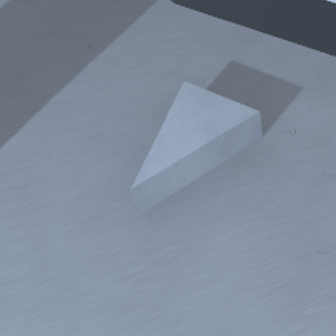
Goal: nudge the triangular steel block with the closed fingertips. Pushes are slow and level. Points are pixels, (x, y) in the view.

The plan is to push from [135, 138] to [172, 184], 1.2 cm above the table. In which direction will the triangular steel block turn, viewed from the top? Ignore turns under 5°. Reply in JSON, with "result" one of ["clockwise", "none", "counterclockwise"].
{"result": "counterclockwise"}

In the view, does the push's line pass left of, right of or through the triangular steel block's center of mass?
Left of it

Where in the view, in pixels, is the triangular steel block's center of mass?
[196, 137]

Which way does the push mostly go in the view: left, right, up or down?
down
